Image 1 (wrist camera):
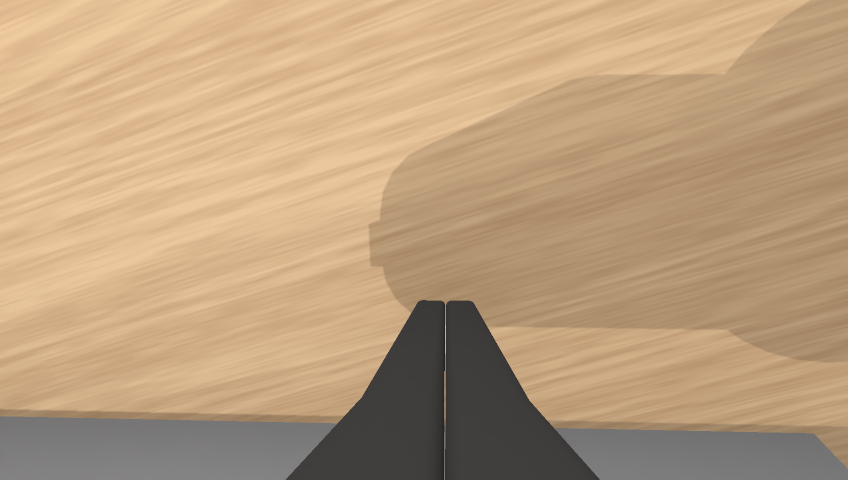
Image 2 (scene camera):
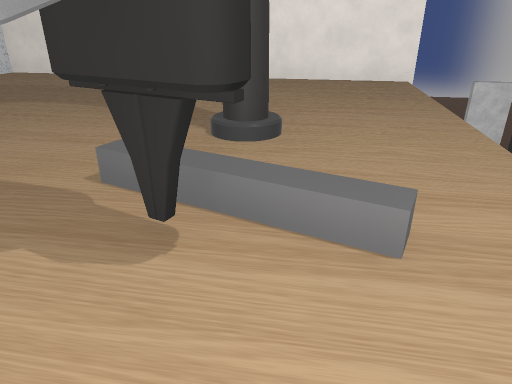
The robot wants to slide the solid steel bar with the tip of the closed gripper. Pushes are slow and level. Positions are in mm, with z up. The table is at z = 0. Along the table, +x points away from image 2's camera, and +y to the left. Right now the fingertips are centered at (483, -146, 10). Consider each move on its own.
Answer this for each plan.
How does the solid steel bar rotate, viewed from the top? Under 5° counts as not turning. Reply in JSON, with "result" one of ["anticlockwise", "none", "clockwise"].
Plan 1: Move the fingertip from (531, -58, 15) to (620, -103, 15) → {"result": "clockwise"}
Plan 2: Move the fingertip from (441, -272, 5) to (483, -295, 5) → {"result": "anticlockwise"}
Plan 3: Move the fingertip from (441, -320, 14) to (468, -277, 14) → {"result": "none"}
